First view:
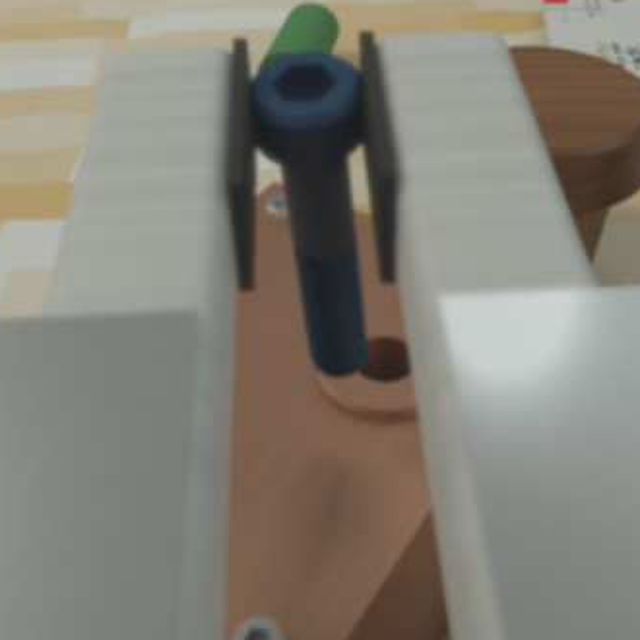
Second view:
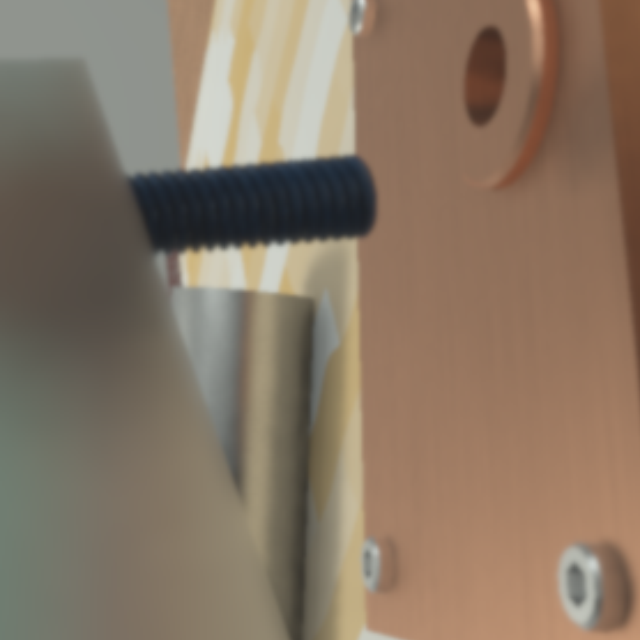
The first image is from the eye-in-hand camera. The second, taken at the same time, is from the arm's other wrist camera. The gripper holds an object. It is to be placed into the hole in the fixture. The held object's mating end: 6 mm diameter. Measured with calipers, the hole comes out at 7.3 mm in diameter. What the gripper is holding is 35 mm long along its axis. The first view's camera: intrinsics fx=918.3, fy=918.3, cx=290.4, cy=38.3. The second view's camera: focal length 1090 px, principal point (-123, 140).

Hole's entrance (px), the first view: (384, 358)
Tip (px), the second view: (359, 196)
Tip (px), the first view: (339, 353)
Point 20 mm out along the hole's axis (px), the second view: (192, 57)
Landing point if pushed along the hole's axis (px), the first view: (342, 418)
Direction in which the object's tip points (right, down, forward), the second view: [1.00, -0.09, 0.01]
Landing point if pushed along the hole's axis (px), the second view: (497, 207)
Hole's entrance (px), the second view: (484, 76)
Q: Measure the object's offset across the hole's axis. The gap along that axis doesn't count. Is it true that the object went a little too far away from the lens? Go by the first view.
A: No
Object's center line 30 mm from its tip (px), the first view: (310, 134)
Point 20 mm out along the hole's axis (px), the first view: (381, 211)
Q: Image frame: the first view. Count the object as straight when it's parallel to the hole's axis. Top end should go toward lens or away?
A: away
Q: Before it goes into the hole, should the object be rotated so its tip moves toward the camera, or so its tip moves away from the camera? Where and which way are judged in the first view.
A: It should be rotated so its tip moves toward the camera.
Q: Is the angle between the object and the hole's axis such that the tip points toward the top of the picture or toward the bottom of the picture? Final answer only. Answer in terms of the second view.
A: Up
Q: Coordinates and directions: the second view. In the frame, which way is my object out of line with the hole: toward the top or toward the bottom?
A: bottom
